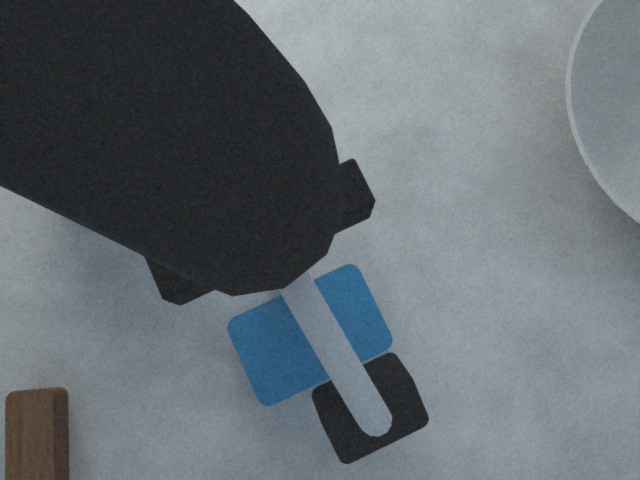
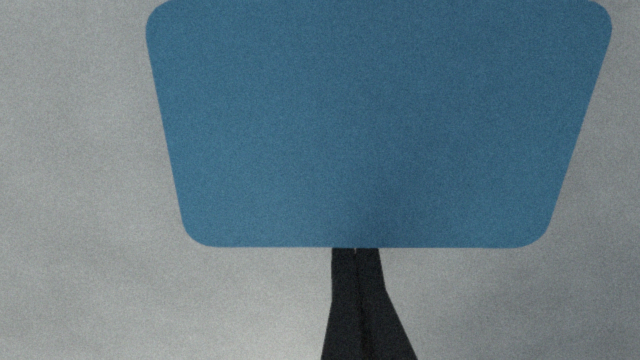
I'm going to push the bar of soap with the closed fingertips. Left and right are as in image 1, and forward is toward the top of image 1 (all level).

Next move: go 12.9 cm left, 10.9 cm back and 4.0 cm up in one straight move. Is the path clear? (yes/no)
yes
